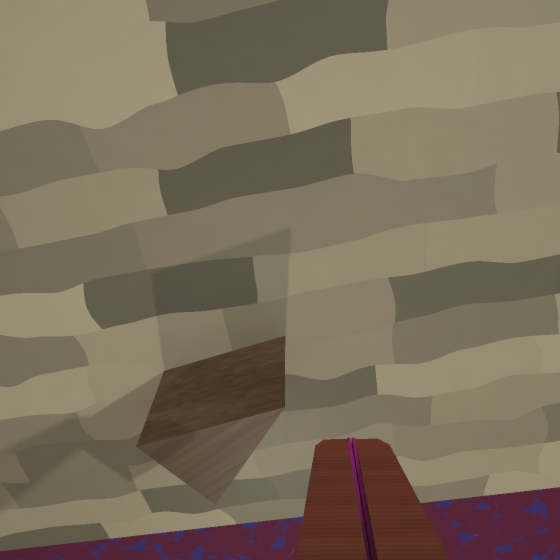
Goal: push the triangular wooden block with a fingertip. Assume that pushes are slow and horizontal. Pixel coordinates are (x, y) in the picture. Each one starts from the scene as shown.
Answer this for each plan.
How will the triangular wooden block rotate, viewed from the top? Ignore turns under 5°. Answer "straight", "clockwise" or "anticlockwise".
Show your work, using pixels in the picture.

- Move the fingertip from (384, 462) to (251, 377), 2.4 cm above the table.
Center of mass: (218, 412)
Looking along the push, its line passes 2.3 cm right of the center of mass.
Pushing on the right turns it counterclockwise.
Answer: anticlockwise

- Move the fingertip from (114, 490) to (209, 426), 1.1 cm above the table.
Center of mass: (218, 412)
Looking along the push, its line passes 0.6 cm right of the center of mass.
Pushing on the right turns it counterclockwise.
Answer: anticlockwise

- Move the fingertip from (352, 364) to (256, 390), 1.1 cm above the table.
Center of mass: (218, 412)
The line of the push goes through the center of mass.
The fingertip meets that side 48° from head-on, so it slides along it, and the force ends up right of the center of mass.
That turns it counterclockwise.
Answer: anticlockwise
